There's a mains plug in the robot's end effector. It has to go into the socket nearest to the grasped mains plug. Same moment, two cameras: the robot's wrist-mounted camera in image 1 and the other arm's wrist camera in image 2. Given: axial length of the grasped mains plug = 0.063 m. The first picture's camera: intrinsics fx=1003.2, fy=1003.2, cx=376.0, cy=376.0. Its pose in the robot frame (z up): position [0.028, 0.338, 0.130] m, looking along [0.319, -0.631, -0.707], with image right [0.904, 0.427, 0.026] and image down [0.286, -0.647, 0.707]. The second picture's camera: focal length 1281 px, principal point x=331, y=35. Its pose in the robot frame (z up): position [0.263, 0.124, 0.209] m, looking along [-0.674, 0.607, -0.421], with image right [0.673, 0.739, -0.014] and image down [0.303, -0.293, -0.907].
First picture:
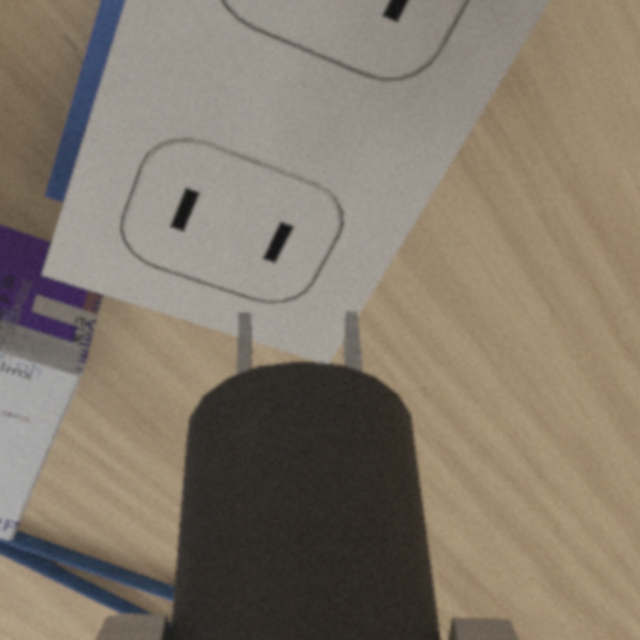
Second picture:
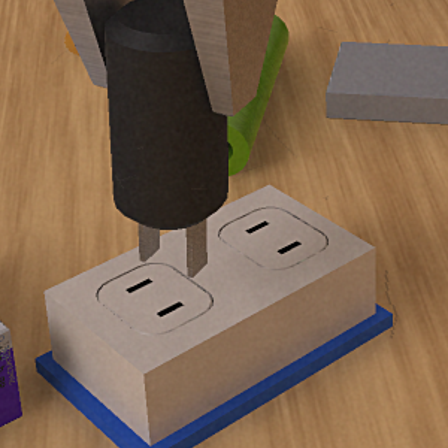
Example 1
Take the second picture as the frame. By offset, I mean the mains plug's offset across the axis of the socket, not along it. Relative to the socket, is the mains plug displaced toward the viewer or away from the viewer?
Toward the viewer

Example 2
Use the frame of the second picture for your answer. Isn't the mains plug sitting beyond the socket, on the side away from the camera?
No

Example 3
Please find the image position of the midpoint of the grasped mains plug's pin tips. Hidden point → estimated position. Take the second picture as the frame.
x=173, y=263

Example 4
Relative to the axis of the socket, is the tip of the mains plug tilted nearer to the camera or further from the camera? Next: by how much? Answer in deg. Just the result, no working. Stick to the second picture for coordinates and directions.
further, 1°

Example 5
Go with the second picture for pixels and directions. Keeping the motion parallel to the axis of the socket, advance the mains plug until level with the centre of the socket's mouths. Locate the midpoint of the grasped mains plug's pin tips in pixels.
x=177, y=316

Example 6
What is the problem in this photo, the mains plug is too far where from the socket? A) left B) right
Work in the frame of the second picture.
B

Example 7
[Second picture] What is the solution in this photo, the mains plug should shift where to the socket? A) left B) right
A

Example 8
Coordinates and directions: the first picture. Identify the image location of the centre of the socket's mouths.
x=232, y=226

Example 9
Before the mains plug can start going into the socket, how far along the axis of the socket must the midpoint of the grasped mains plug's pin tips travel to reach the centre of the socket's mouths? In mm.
15 mm

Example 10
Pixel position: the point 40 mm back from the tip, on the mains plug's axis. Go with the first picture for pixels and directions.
x=305, y=615

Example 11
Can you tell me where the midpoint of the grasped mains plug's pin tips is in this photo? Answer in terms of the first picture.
x=298, y=329

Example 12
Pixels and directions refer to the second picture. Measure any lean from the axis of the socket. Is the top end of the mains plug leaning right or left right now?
Right

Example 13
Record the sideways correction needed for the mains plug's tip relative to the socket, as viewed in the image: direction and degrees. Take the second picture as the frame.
Right, 2°

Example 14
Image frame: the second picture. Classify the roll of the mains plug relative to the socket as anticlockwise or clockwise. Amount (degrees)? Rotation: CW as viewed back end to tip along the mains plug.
anticlockwise, 22°

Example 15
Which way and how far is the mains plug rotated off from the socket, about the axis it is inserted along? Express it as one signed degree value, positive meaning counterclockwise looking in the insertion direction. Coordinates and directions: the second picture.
+22°

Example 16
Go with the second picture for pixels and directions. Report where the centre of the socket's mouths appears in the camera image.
x=154, y=297

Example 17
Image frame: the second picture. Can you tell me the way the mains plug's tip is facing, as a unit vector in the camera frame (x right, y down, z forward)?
[-0.03, 0.90, 0.44]

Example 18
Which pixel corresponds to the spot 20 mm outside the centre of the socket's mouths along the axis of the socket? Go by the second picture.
x=148, y=226

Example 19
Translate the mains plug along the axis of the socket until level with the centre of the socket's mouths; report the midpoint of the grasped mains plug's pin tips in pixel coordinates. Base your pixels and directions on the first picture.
x=301, y=253

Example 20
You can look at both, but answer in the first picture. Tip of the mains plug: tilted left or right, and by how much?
Left by 3°

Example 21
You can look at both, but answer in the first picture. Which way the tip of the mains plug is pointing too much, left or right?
It points too much to the left.
